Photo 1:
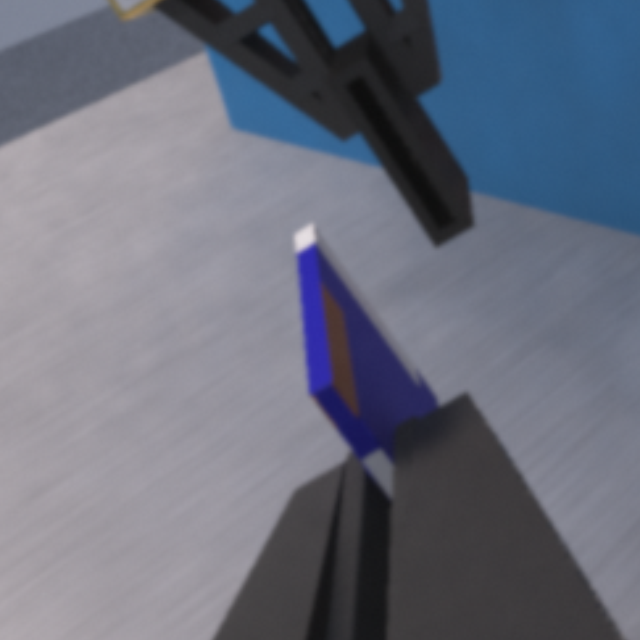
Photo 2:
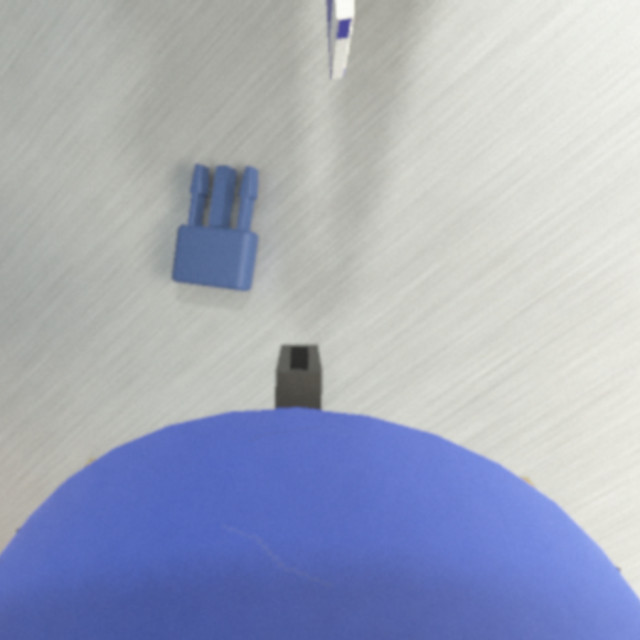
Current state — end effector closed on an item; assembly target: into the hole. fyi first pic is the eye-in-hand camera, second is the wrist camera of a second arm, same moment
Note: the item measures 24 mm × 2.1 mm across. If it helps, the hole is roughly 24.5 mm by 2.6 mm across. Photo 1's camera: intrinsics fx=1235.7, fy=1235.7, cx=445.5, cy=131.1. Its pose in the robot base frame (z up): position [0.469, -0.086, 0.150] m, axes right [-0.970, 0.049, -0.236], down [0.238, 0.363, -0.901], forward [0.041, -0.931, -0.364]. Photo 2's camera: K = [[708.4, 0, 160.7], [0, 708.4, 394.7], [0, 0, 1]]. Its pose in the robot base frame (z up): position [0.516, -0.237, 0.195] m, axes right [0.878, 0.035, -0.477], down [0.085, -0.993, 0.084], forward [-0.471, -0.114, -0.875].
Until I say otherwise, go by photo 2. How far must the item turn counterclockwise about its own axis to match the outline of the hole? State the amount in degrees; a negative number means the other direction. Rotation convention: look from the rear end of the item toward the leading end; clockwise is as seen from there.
0
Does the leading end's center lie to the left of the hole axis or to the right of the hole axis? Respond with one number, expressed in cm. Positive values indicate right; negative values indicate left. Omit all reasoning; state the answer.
0.5
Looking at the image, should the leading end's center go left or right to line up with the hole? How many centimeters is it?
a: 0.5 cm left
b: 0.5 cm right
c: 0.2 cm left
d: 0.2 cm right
a
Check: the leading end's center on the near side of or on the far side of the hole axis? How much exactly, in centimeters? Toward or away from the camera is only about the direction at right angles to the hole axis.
0.2 cm to the far side
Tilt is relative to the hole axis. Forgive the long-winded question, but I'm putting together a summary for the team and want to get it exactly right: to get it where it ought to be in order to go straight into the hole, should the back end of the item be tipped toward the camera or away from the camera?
Toward
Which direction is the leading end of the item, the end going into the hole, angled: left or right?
right
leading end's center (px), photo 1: (367, 317)
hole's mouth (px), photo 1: (401, 155)
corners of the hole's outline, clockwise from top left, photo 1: (345, 85), (361, 75), (456, 221), (440, 231)
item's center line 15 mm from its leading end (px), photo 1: (382, 389)
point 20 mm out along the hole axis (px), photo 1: (399, 201)
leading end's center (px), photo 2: (340, 51)
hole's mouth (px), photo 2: (299, 356)
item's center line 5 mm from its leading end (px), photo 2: (338, 15)
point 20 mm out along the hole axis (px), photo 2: (302, 225)
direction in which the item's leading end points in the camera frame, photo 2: [0.08, 0.99, 0.09]
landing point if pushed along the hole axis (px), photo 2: (330, 355)
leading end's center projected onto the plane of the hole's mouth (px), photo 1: (379, 184)
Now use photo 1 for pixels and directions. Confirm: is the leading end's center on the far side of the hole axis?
yes
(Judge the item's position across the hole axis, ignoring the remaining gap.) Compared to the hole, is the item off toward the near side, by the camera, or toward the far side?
Toward the far side, 4 mm.
